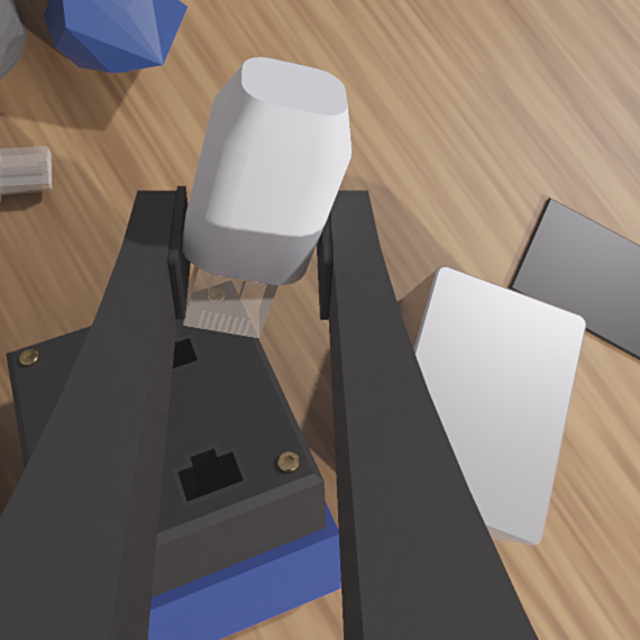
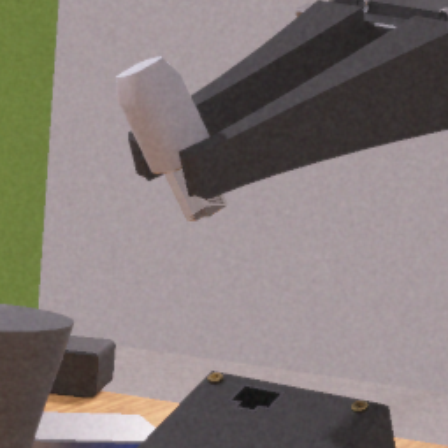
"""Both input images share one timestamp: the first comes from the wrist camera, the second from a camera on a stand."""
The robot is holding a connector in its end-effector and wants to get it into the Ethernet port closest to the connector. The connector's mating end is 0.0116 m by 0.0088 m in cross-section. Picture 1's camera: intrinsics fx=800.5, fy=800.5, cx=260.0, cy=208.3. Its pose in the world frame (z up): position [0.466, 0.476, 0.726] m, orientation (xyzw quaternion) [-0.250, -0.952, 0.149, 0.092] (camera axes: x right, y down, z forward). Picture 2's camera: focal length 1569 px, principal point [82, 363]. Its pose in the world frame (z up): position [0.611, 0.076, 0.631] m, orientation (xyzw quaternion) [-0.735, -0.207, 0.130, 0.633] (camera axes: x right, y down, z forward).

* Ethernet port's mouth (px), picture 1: [210, 476]
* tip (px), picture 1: [222, 316]
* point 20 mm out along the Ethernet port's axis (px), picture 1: [197, 423]
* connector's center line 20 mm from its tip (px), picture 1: [252, 220]
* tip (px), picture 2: [207, 211]
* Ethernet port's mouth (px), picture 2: [256, 396]
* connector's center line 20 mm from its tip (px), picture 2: [175, 143]
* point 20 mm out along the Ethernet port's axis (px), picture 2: [243, 336]
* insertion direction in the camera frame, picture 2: [0.23, 0.82, 0.51]
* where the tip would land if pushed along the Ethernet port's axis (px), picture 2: [245, 381]
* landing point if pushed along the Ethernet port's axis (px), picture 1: [251, 487]

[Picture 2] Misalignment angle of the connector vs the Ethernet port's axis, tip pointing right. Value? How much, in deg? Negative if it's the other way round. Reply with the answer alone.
+13

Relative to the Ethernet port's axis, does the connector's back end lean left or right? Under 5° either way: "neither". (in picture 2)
left

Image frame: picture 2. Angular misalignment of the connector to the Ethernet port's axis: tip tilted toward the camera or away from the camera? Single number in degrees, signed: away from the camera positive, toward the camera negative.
-13

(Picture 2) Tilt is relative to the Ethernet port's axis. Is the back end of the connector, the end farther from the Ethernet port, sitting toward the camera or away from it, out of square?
Away from it

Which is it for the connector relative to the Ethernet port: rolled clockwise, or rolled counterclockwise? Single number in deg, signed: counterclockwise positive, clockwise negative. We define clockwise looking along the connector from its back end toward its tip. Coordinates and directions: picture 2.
-21

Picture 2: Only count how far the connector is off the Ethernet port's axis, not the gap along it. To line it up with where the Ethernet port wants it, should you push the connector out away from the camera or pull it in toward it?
Pull in

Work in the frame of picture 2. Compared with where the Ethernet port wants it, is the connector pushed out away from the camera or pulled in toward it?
Pushed out

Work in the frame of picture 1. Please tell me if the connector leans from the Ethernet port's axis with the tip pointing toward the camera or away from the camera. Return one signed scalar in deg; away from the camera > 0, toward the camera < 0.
0
